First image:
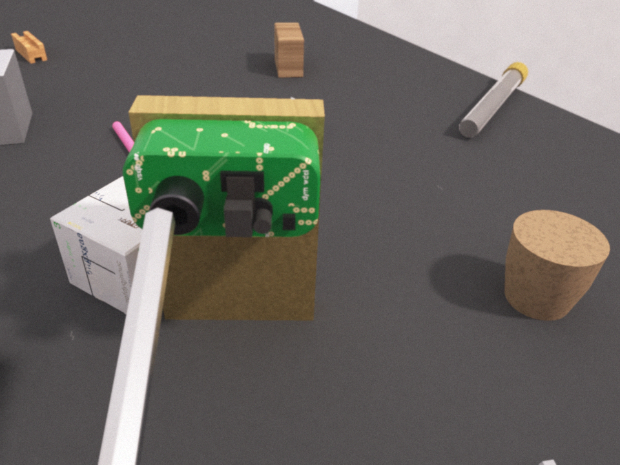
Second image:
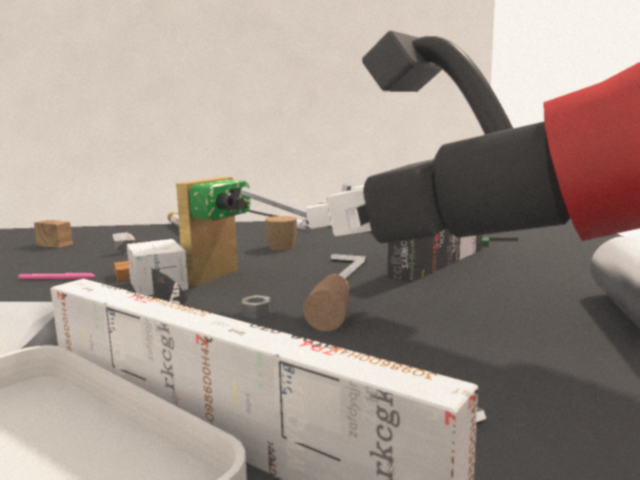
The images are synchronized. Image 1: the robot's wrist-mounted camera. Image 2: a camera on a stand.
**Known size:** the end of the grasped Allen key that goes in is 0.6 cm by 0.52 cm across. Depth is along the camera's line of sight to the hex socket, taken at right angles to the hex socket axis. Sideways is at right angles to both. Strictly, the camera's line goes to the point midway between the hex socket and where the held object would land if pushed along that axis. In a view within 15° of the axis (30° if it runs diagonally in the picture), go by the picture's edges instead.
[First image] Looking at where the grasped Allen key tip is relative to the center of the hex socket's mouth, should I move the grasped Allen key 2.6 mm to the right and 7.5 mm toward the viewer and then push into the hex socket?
No. That move goes the wrong way. Swing the grasped Allen key's rear end 6.1 degrees to the left and 12.7 degrees toward the viewer, pivoting on its tip. Twist it 2.2 degrees clockwise, as seen from its rear end. Move the grasped Allen key 2.6 mm to the right and 7.5 mm away from the viewer. Then guide it straight in.
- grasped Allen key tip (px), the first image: (160, 216)
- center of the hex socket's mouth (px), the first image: (174, 216)
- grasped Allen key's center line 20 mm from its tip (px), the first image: (146, 303)
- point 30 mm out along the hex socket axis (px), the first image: (145, 313)
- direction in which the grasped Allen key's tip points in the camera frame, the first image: [-0.04, -0.78, 0.62]
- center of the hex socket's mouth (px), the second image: (230, 201)
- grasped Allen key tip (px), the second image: (242, 190)
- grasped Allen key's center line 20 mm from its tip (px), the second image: (267, 199)
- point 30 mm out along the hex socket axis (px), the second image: (266, 204)
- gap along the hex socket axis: 11.0 mm
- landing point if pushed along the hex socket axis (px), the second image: (229, 190)
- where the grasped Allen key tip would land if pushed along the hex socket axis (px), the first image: (170, 186)
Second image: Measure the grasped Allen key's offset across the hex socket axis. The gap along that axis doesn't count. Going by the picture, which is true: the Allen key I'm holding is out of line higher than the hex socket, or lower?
higher
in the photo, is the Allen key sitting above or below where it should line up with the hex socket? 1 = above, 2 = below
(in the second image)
1
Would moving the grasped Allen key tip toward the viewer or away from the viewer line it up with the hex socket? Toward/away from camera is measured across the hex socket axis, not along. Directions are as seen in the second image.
away
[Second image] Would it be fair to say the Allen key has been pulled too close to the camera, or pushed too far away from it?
pulled
